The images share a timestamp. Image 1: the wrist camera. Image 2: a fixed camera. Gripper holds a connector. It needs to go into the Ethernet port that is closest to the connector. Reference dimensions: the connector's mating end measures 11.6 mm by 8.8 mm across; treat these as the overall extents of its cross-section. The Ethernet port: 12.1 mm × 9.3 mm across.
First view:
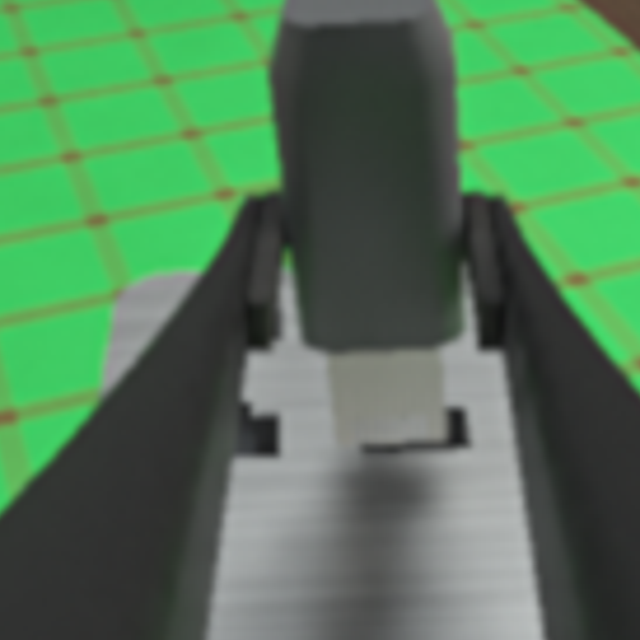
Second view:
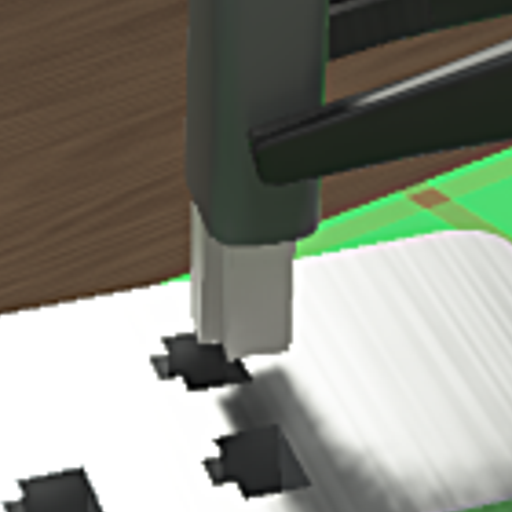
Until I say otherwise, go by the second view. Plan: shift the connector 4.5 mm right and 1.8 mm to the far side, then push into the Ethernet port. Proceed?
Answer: No. That move goes the wrong way. Tilt the connector's top 4° left and 2° to the far side, pivoting on its tip. Twist it 3° counterclockwise, as seen from its top. Move the connector 4.5 mm left and 1.8 mm to the far side. Then slide it straight in.
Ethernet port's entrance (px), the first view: (414, 429)
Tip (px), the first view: (391, 422)
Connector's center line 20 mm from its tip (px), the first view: (379, 277)
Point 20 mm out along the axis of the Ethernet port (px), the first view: (415, 282)
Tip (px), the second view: (247, 327)
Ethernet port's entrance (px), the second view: (205, 358)
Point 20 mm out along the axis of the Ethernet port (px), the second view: (194, 193)
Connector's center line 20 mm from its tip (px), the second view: (252, 163)
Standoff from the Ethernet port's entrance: 4.6 mm
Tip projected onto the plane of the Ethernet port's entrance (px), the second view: (249, 364)
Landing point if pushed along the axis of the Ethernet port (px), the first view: (391, 454)
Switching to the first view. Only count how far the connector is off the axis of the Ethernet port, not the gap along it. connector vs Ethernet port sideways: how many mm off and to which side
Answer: 2.5 mm, left
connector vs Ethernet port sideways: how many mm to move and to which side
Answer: 2.5 mm, right
